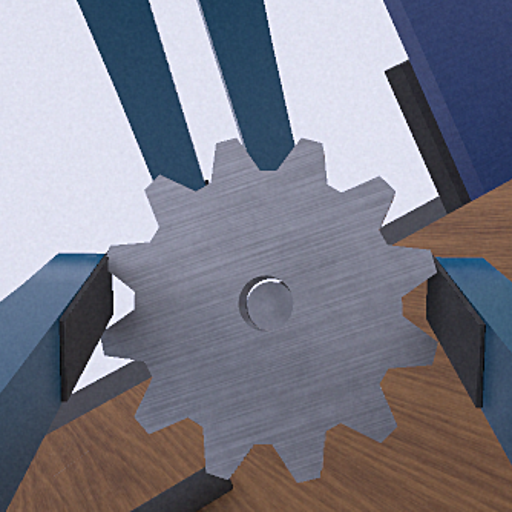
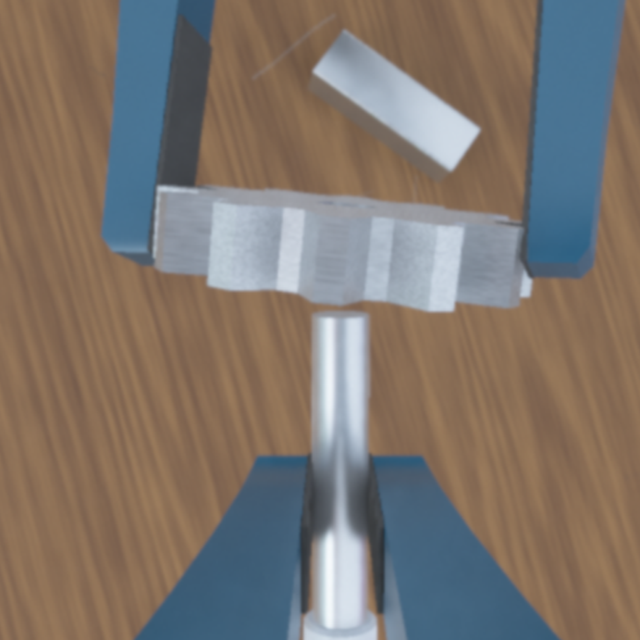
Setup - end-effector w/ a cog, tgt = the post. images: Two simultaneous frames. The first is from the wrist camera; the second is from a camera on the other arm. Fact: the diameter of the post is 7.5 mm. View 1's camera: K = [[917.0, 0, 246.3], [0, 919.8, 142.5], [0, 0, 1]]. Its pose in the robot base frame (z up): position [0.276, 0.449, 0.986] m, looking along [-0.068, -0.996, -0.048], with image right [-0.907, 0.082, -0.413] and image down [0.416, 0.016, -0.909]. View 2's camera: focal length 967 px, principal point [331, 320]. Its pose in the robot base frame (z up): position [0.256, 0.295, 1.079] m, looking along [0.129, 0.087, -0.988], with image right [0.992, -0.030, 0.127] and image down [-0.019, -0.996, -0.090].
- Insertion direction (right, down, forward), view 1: [0.02, 0.19, 0.98]
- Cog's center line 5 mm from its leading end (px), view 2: [344, 237]
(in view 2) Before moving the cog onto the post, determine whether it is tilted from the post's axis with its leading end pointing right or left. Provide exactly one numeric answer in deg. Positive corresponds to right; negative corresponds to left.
-6
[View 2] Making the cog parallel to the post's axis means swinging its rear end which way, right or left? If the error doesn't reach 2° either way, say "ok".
Left
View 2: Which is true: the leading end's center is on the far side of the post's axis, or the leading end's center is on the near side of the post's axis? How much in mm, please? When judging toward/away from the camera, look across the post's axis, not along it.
0 mm
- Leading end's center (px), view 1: [271, 305]
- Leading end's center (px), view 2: [340, 275]
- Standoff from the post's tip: 5 mm
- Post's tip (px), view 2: [340, 314]
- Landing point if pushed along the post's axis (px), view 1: [271, 305]
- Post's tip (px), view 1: [271, 305]
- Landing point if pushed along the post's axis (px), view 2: [340, 314]
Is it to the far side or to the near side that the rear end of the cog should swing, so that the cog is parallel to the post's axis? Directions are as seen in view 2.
Far side
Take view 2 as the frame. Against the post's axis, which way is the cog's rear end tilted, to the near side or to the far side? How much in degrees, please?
2° to the near side
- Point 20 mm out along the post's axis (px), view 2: [340, 159]
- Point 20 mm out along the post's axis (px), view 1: [272, 302]
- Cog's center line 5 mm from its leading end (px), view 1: [268, 304]
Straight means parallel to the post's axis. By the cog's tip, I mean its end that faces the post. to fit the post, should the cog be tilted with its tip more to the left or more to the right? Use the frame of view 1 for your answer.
left
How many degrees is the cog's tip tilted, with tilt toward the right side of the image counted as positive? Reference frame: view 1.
6°
